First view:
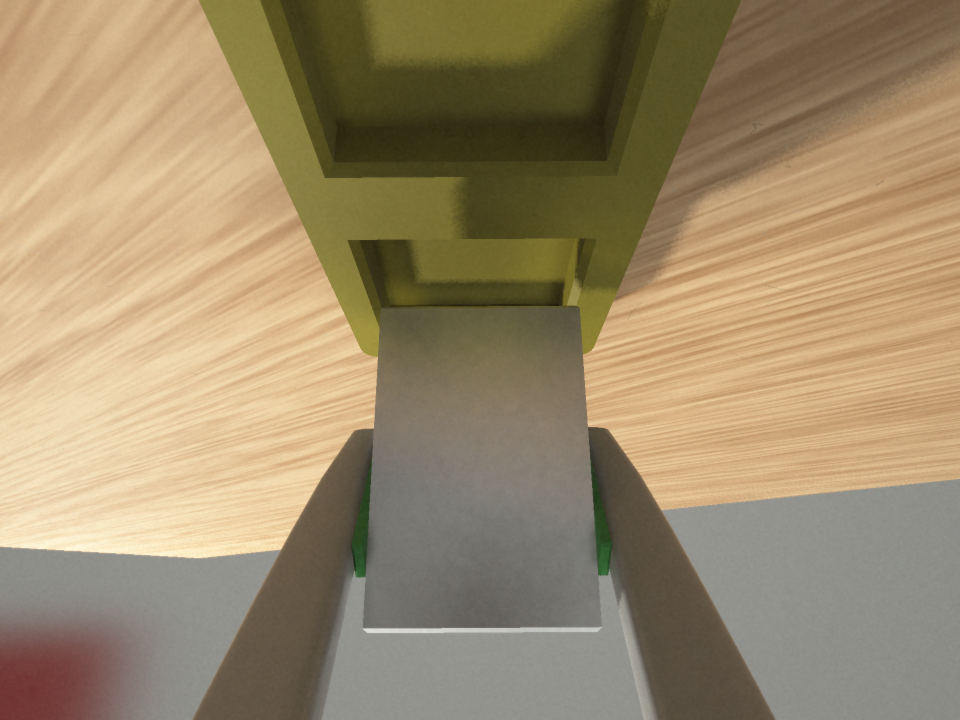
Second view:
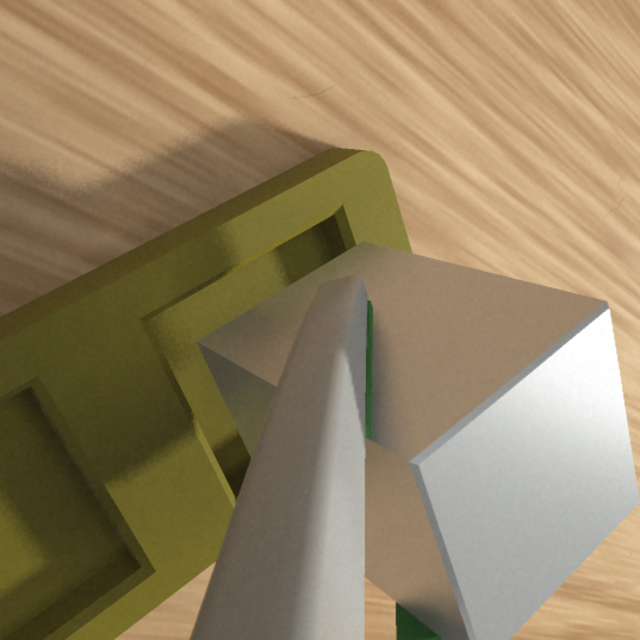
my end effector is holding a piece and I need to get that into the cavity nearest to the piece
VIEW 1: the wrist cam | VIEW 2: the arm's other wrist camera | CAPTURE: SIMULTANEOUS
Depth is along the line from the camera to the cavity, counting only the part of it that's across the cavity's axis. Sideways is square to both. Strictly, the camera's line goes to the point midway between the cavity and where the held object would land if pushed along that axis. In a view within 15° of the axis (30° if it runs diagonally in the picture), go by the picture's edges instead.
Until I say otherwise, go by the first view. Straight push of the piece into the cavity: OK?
Yes. It's lined up and straight, so slide it straight in.
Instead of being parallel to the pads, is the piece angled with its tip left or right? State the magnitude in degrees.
0°
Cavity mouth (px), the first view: (473, 296)
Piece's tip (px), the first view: (480, 343)
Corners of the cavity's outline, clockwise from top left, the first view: (357, 244), (586, 243), (560, 334), (388, 336)
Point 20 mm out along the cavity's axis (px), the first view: (473, 366)
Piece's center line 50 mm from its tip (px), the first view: (481, 544)
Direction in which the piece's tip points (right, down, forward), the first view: [-0.01, -0.93, 0.36]
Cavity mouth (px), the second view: (289, 358)
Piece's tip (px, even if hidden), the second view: (315, 371)
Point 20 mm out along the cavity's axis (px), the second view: (336, 381)
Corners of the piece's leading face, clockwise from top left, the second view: (199, 341), (359, 245), (407, 394), (271, 496)
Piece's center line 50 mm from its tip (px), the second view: (469, 447)
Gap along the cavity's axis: 14 mm
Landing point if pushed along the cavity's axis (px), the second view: (283, 355)
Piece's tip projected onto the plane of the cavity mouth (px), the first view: (480, 294)
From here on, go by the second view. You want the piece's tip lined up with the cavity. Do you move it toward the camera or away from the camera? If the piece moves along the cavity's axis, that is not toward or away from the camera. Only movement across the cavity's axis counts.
Away
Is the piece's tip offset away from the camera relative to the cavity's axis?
No
